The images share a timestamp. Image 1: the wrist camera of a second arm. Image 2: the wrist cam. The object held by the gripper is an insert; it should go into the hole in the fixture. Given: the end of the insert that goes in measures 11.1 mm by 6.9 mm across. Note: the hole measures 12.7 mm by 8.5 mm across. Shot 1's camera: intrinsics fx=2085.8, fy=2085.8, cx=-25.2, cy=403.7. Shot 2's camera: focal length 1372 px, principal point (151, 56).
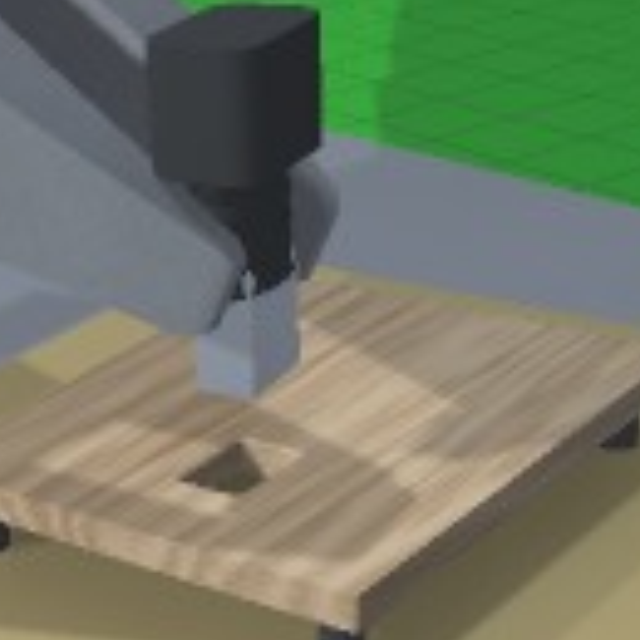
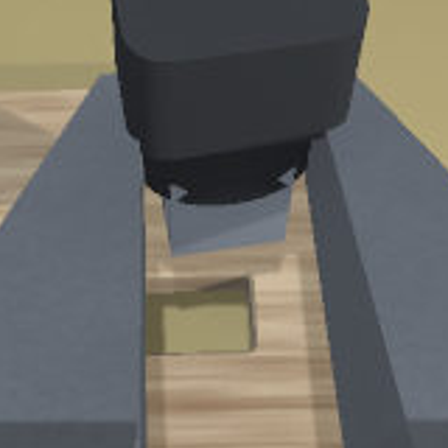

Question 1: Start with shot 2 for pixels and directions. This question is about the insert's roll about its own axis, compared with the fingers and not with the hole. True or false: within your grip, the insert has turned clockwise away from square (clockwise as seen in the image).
False
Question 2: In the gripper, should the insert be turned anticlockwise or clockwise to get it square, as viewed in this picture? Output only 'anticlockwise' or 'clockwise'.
clockwise
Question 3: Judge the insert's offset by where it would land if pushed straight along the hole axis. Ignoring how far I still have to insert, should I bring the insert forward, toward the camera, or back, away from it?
I should bring it forward.
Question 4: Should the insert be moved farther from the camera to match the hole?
No
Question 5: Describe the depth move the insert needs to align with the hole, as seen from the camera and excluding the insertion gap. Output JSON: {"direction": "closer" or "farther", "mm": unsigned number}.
{"direction": "closer", "mm": 4}
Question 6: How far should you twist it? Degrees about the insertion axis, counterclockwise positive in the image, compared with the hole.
-8
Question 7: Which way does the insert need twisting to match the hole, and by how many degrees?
Clockwise, 8°
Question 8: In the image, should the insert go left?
Yes
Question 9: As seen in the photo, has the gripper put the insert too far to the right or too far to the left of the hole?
It has put it too far to the right.
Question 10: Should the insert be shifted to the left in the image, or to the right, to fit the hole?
It should be shifted to the left.
